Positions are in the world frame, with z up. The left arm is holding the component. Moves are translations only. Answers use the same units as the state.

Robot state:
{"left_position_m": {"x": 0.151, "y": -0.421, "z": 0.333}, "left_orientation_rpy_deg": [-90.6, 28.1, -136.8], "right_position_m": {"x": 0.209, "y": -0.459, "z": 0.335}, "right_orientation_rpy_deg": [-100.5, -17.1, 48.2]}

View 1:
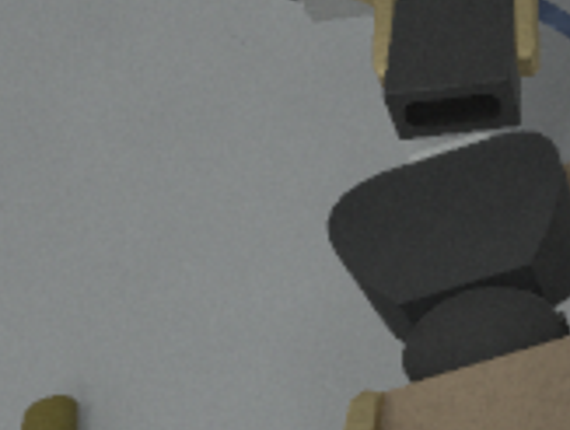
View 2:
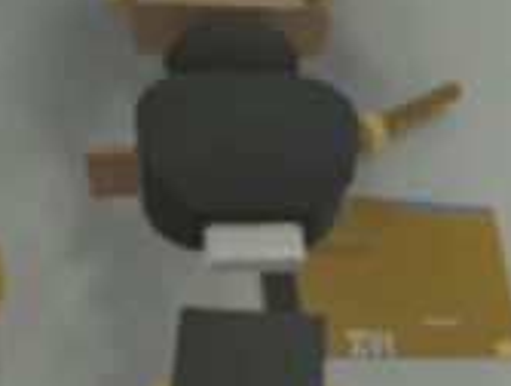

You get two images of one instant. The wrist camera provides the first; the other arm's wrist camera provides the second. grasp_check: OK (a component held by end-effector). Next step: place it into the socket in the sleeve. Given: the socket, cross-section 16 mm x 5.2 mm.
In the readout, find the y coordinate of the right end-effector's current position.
-0.459 m

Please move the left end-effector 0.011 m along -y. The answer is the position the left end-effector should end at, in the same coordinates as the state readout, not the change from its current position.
{"x": 0.151, "y": -0.432, "z": 0.333}
